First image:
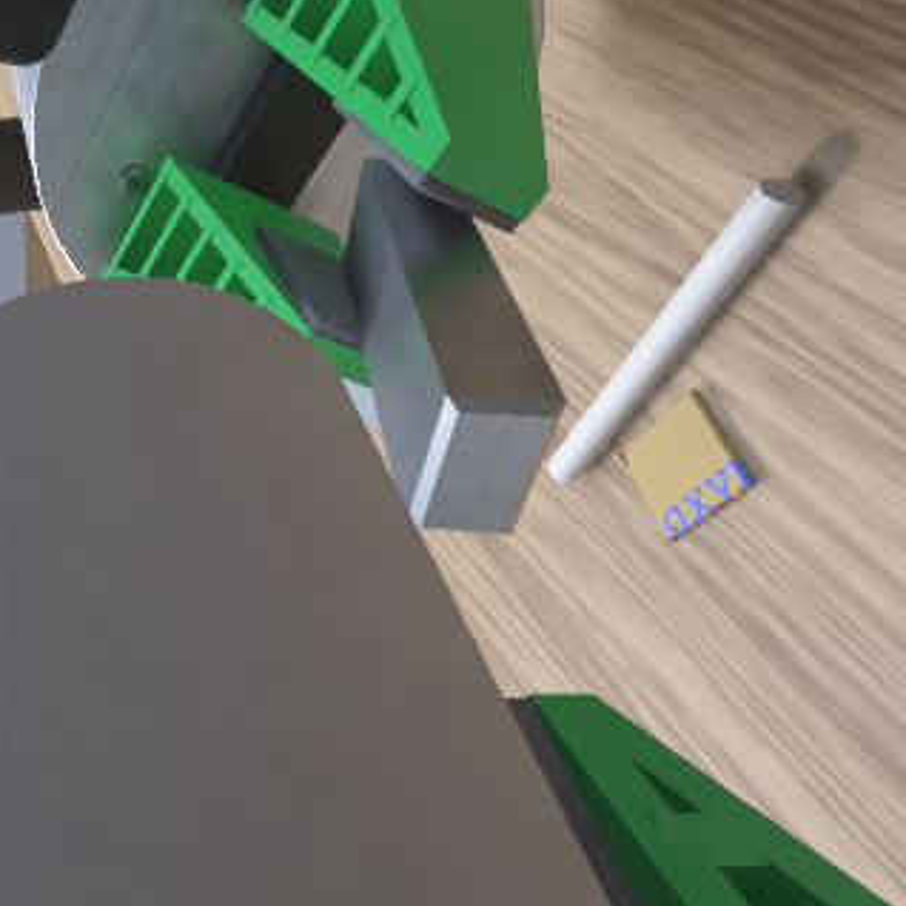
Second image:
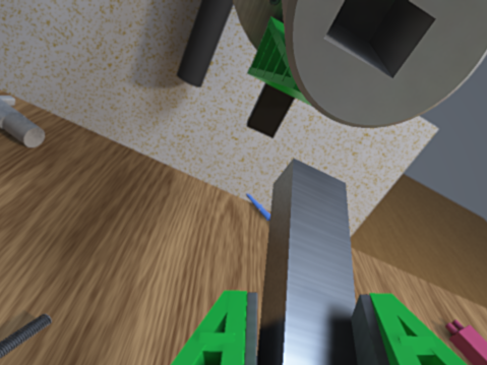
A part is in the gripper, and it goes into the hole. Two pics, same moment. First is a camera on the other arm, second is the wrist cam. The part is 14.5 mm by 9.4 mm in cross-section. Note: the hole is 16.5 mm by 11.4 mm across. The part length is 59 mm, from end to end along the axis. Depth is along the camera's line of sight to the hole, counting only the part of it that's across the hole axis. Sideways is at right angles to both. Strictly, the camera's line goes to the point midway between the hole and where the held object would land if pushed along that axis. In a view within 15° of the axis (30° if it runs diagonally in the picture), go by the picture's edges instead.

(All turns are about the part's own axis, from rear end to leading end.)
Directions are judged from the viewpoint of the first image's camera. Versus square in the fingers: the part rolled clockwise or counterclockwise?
Counterclockwise
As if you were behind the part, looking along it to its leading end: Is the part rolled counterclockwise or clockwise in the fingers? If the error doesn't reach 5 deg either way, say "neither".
Clockwise
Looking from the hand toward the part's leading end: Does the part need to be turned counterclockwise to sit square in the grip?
Yes
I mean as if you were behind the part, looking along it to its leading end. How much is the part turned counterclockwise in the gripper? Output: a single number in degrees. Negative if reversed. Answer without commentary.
-26
